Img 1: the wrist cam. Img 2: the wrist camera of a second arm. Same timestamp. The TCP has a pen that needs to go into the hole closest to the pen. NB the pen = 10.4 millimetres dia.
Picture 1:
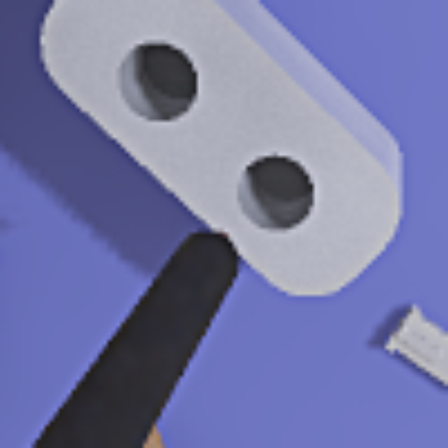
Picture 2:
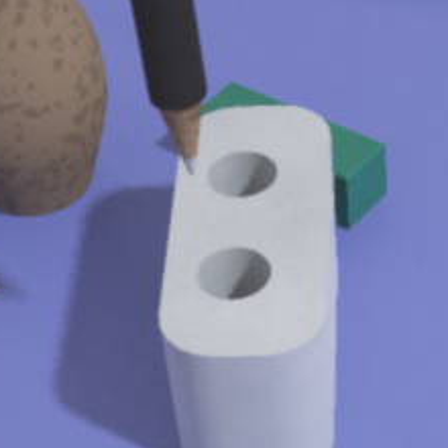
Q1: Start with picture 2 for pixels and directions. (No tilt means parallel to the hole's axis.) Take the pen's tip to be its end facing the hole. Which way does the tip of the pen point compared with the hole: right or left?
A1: Right

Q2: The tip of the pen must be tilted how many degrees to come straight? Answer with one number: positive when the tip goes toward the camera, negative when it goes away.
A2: -2°

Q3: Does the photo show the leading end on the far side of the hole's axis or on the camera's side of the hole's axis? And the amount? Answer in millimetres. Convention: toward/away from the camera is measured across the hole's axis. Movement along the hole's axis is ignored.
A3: Far side, 4.2 mm

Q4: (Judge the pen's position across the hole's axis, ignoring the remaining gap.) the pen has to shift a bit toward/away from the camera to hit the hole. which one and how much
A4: toward, 4.2 mm
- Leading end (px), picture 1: [226, 233]
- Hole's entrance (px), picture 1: [275, 193]
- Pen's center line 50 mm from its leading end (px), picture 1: [167, 325]
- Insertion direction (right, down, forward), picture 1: [-0.02, -0.37, 0.93]
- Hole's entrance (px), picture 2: [233, 273]
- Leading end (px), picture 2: [192, 173]
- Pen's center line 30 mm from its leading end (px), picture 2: [167, 32]
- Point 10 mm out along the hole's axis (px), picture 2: [229, 234]
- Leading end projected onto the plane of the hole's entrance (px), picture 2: [204, 261]
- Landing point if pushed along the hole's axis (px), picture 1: [241, 203]

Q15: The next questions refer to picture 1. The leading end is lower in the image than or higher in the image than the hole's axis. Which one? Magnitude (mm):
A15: Lower, 1.8 mm

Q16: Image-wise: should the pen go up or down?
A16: Up
